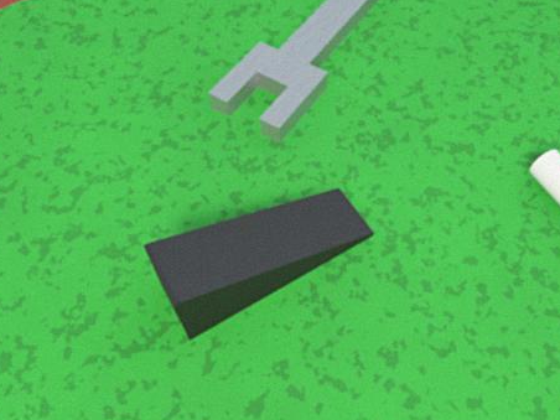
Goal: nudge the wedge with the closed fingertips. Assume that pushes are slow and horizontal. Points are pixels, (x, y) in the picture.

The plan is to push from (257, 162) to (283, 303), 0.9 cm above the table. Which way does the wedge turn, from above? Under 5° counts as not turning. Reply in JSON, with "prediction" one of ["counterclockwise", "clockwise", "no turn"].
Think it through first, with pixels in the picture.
In the picture, it goes mostly down.
The center of mass is at (242, 261).
The push's line passes right of the center of mass.
Pushing down, right of the center of mass, turns it clockwise.
Answer: {"prediction": "clockwise"}
